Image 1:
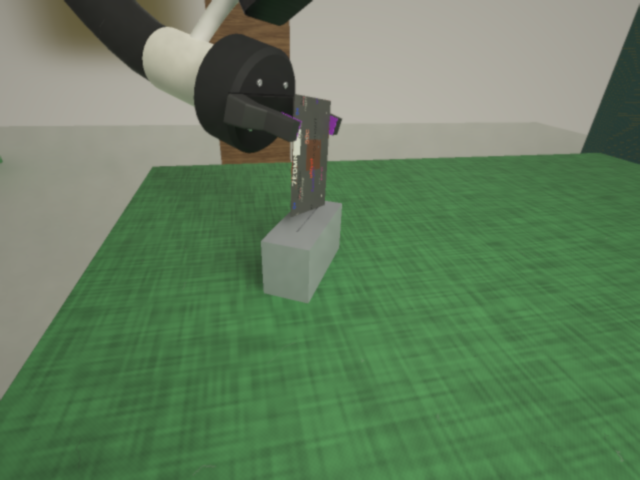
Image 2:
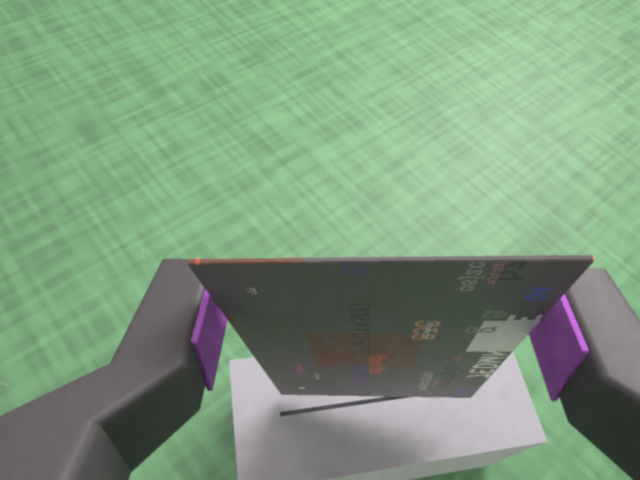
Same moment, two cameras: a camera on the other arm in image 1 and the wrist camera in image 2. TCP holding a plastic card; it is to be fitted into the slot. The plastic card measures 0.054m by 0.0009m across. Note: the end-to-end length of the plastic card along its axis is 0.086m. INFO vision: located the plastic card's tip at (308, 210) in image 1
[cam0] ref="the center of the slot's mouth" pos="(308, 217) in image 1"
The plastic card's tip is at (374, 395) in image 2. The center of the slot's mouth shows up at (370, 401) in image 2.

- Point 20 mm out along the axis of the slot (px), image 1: (309, 195)
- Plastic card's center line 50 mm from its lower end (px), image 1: (311, 147)
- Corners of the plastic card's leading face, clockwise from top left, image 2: (286, 392), (465, 394), (465, 398), (286, 395)
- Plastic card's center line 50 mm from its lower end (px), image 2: (377, 341)
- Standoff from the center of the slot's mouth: 6 mm
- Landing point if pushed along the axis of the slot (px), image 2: (370, 401)
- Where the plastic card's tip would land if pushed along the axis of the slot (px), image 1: (308, 217)

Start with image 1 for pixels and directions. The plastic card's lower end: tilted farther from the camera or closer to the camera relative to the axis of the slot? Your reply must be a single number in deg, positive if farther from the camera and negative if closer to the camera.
-10.5

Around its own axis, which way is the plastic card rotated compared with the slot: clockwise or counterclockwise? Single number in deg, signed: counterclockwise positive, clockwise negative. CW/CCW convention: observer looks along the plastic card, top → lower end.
-11.3

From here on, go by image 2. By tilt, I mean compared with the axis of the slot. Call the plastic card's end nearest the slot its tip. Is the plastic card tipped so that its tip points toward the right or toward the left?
Its tip points toward the right.
